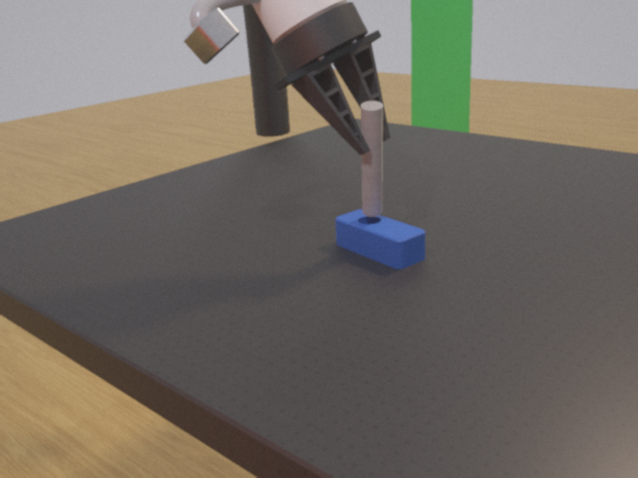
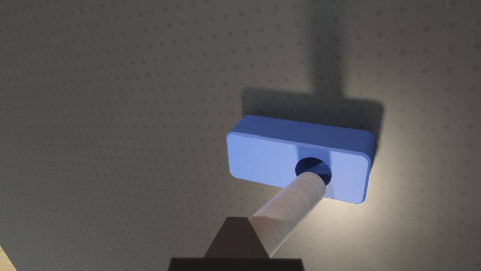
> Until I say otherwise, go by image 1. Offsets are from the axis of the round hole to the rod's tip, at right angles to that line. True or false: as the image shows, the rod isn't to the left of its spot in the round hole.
True
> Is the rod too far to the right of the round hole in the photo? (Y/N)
Y
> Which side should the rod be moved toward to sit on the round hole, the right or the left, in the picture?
left
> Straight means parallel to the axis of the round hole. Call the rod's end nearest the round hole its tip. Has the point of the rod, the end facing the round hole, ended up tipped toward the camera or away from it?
Away from it
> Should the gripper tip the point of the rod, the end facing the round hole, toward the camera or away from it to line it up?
Toward the camera
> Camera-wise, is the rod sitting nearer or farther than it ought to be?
farther
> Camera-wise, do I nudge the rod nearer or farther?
nearer
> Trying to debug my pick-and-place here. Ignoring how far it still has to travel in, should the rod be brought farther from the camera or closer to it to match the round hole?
Closer
